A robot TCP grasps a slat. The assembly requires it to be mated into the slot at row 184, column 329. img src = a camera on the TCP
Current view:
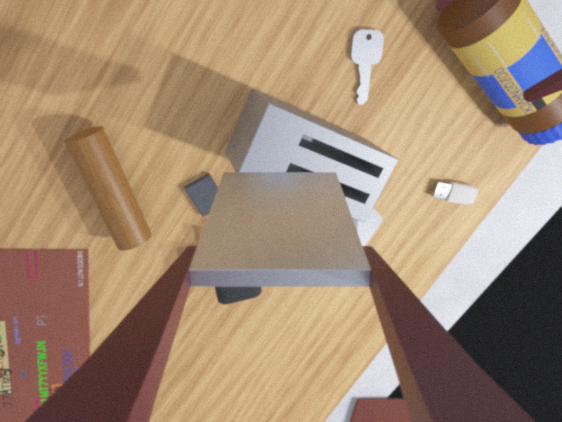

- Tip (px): [279, 177]
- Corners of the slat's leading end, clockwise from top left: [223, 172], [335, 172], [335, 183], [224, 183]
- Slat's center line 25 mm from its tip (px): [279, 195]
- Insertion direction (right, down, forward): [-0.23, -0.38, 0.90]
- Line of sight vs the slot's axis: 27 degrees
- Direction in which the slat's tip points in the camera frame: [0.00, -0.37, 0.93]
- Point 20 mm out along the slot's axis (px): [340, 196]
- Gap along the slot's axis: 36.1 mm
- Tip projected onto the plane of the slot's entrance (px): [264, 157]
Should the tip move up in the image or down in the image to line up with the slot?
Down
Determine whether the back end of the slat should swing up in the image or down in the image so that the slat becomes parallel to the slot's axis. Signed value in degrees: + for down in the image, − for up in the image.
1
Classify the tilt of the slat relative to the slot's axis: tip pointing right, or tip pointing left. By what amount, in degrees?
13 degrees right
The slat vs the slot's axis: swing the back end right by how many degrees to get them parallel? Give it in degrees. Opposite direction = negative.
13
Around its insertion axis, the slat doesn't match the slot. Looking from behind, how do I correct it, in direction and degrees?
Clockwise by 25°
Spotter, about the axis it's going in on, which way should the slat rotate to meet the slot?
Clockwise
